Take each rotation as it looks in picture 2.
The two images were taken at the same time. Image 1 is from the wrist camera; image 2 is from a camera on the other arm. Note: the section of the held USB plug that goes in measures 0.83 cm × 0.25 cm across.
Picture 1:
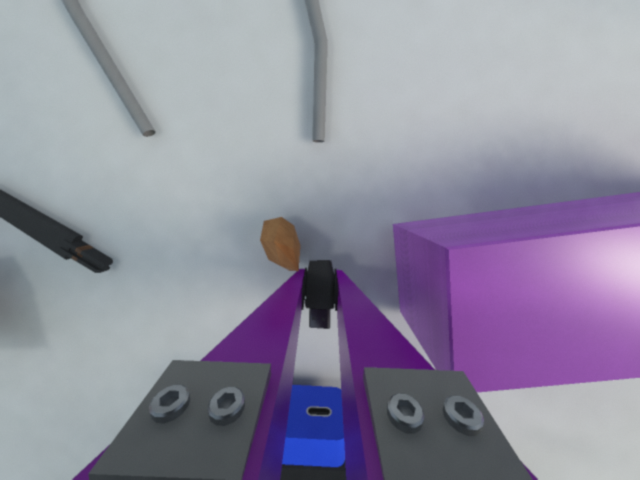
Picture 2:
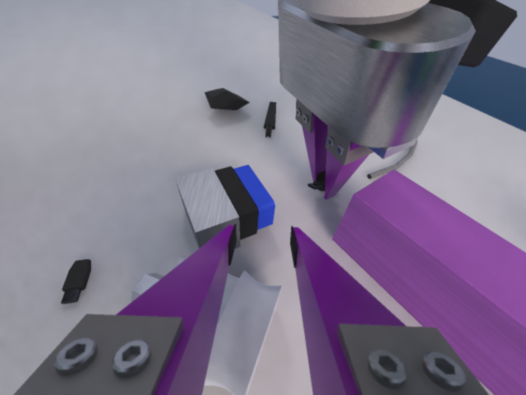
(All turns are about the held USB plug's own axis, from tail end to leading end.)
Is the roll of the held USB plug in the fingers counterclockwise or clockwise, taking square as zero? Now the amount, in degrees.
Counterclockwise, 19.8°
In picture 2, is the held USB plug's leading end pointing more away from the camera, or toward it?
Toward
